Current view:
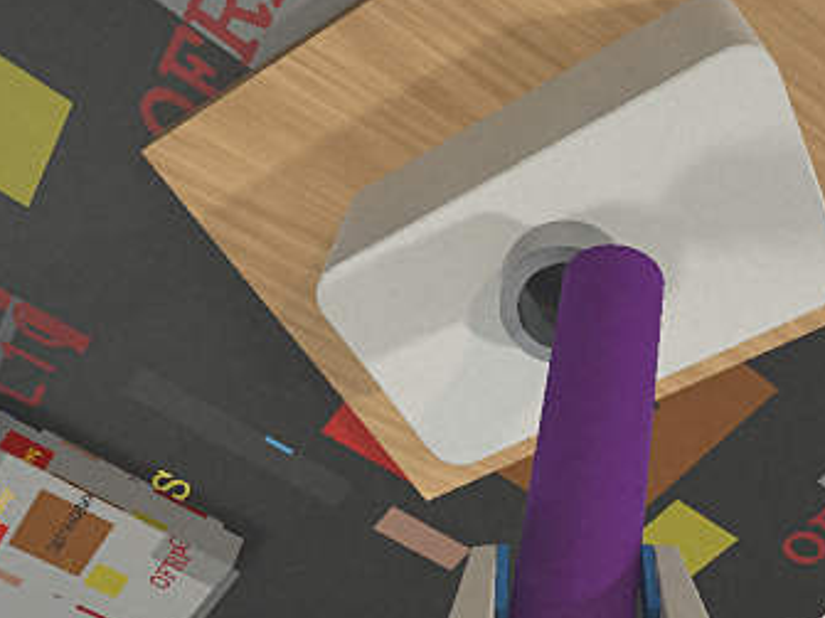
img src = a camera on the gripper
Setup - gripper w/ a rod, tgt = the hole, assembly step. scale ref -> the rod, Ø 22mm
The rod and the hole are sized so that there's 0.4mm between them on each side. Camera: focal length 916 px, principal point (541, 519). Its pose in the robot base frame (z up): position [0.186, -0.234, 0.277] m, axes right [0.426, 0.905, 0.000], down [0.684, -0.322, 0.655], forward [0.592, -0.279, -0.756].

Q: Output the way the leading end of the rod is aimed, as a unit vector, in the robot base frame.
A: [-0.23, 0.25, -0.94]
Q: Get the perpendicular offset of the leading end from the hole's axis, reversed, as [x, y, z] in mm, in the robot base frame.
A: [6.6, -14.1, 0.0]
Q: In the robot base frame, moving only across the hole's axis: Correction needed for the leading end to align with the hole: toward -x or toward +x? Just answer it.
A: +x
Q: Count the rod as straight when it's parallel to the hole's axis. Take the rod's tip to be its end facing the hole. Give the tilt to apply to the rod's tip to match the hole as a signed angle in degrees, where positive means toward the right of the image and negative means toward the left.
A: -9.4°
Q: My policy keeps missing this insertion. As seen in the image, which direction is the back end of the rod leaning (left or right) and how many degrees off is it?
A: Left, 9.4 degrees
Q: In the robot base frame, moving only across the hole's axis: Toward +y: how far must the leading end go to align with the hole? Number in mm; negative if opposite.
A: -14.1
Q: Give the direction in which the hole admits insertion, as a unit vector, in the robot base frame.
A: [0.00, 0.00, -1.00]
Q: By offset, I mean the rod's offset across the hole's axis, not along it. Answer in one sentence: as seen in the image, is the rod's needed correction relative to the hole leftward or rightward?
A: Its needed correction is leftward.
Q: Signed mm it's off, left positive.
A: -11.2 mm
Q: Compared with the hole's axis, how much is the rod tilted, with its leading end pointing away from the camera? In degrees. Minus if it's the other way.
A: -17.7
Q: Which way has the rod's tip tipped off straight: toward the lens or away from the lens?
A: Toward the lens, by 17.7°.
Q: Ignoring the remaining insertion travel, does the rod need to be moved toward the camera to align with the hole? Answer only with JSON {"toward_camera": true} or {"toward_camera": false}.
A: {"toward_camera": false}
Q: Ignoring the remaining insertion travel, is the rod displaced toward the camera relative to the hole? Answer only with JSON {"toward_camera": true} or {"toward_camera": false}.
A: {"toward_camera": true}
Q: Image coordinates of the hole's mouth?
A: (565, 307)
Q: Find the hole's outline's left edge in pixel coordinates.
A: (517, 312)
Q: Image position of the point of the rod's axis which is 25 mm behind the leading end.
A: (602, 372)
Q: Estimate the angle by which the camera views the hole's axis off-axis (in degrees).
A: 27.9 deg
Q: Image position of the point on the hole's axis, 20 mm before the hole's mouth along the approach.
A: (567, 351)
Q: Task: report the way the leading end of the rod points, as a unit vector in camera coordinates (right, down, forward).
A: [0.13, -0.85, 0.50]
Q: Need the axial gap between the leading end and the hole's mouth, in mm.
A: 11.6 mm
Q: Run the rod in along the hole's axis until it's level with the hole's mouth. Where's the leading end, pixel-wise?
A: (610, 259)
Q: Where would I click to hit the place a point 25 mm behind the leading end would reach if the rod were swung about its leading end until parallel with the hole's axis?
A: (621, 341)
